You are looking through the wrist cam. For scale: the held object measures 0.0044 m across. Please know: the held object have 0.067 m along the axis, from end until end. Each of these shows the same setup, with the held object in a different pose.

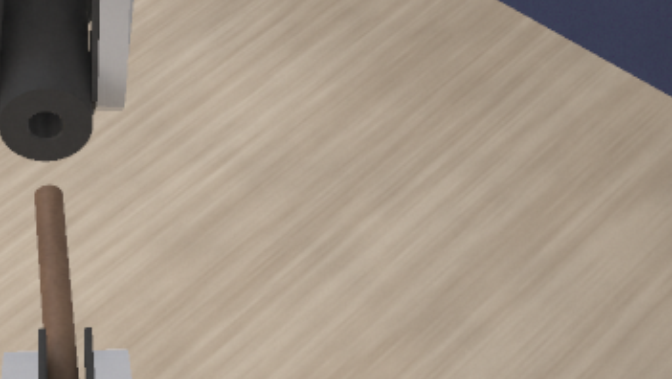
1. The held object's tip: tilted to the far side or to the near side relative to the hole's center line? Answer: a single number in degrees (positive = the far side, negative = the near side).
-1
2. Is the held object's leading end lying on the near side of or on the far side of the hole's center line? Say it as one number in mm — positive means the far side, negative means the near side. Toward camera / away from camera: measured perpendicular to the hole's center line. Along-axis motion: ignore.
+3.8
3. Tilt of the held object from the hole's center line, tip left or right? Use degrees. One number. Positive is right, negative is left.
-3
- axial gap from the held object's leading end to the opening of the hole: 11.0 mm

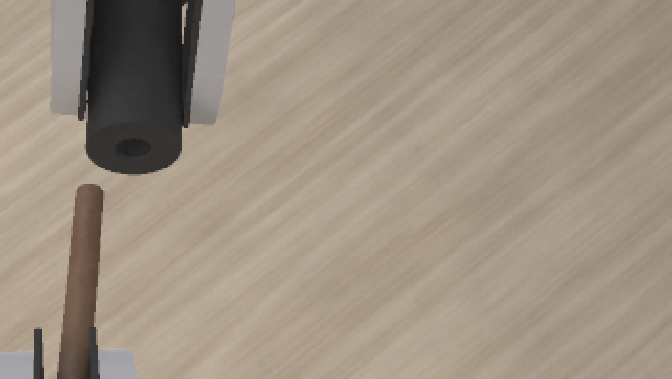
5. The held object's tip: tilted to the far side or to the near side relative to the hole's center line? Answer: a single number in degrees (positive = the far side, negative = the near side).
+12
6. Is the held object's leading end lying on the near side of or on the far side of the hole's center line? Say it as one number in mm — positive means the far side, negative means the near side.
+0.5
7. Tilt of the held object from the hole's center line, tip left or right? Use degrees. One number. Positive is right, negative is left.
+2
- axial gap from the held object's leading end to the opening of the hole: 7.6 mm

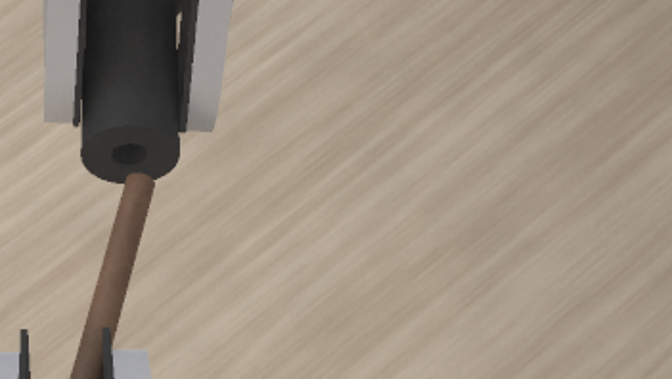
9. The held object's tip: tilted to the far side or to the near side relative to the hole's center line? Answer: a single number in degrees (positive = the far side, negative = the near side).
+2
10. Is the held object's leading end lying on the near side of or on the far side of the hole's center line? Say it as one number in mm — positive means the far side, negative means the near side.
+0.2
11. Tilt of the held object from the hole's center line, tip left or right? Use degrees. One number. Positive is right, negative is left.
+13
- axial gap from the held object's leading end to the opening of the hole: 4.5 mm

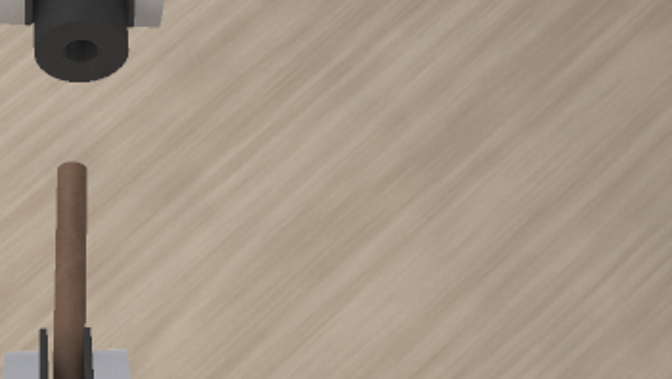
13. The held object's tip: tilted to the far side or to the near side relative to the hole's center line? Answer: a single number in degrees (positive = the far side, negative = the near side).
0
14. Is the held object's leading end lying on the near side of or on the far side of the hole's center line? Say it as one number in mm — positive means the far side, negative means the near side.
-1.6
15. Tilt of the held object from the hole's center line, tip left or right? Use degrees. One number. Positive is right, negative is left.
+2
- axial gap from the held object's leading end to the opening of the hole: 22.0 mm

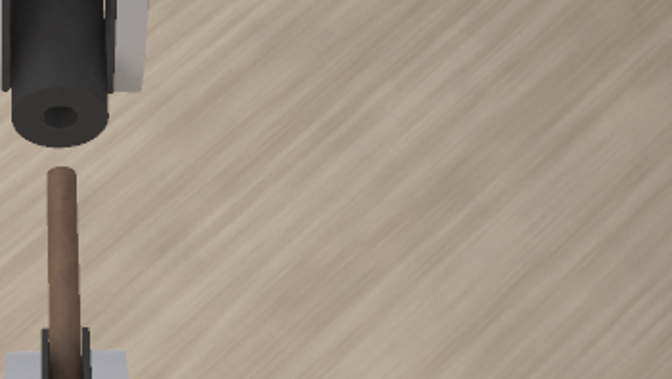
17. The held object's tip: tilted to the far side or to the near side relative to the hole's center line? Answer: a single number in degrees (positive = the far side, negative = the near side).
0
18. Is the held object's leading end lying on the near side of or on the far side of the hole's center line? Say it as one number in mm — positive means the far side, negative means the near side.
0.0
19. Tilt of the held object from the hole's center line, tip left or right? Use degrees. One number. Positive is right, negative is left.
0
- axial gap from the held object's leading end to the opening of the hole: 10.1 mm

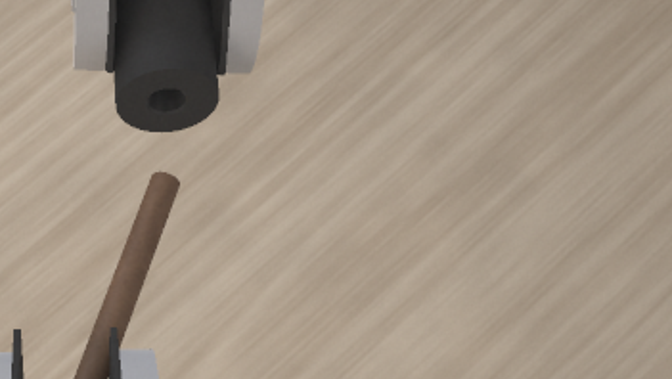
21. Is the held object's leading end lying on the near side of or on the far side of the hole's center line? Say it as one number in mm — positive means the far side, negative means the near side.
+6.4
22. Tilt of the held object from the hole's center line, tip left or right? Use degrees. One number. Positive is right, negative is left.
+21
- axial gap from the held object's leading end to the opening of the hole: 9.0 mm

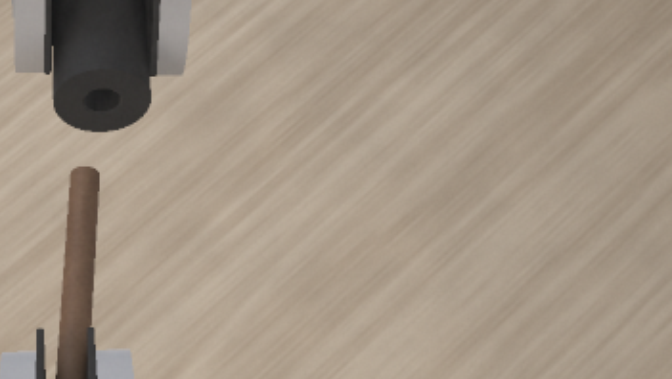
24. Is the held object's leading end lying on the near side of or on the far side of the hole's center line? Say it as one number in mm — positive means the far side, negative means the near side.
+1.6
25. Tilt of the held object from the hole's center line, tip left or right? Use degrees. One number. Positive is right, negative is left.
+5
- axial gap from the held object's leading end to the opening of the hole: 11.9 mm

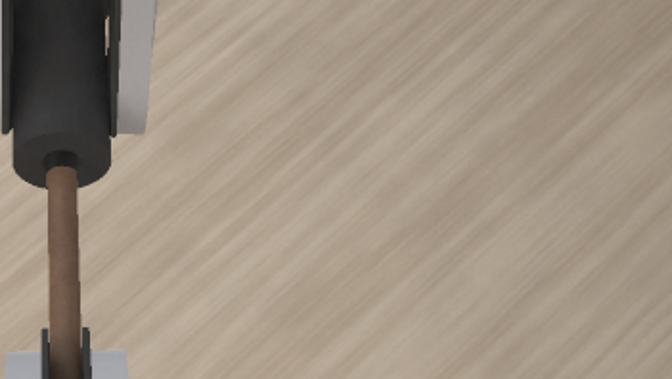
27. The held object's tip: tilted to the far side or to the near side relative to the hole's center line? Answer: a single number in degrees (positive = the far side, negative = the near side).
0
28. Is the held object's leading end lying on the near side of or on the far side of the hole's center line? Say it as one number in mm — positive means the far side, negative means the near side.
0.0
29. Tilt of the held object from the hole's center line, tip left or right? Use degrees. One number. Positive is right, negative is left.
0
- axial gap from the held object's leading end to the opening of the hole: 2.2 mm
